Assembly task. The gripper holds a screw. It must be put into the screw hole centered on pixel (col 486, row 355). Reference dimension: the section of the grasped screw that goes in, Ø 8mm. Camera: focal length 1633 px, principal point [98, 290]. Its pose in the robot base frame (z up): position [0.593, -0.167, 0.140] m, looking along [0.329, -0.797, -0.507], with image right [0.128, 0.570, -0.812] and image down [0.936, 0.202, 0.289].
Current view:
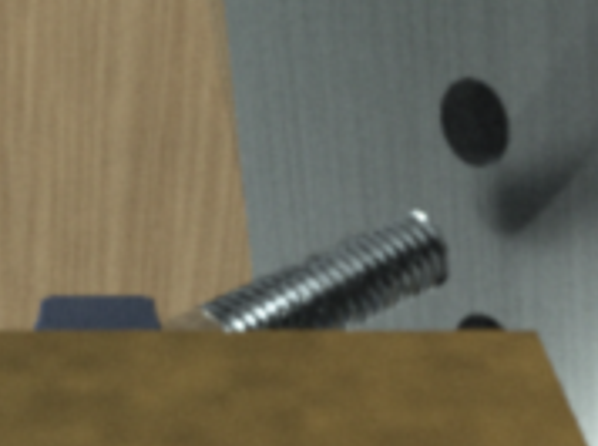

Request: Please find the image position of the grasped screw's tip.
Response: [422, 249]
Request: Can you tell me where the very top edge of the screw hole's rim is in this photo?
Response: [468, 315]
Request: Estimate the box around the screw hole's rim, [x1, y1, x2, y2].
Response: [453, 313, 520, 397]
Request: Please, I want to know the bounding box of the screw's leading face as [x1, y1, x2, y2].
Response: [394, 210, 452, 287]
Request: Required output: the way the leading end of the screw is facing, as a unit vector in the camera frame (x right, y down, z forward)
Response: [0.82, -0.36, 0.45]
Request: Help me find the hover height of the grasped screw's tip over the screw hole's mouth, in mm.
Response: 6.6 mm
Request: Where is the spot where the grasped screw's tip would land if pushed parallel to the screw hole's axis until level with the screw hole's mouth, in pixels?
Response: [471, 230]
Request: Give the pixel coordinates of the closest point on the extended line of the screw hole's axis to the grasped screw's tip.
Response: [439, 376]
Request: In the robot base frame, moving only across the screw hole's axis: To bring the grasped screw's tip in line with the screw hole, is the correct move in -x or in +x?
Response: +x
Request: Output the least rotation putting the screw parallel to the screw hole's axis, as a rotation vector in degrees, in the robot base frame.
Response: [-2, -5, 0]
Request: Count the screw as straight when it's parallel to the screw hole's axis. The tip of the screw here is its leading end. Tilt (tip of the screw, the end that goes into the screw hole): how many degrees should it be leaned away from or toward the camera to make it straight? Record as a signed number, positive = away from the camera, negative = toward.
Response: 4°
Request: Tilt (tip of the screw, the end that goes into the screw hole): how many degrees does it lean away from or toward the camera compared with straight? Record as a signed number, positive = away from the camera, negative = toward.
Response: -4°
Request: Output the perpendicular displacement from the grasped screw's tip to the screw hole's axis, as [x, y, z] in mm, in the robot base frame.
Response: [12.8, 1.0, 0.0]
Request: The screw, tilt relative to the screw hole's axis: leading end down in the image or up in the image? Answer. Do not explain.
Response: up
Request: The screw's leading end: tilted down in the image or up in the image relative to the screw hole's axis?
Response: up
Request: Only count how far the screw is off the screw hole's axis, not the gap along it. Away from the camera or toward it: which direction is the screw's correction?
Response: Away from the camera.
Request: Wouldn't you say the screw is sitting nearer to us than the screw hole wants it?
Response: Yes
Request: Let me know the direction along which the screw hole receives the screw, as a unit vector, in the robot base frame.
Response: [0.00, 0.00, -1.00]
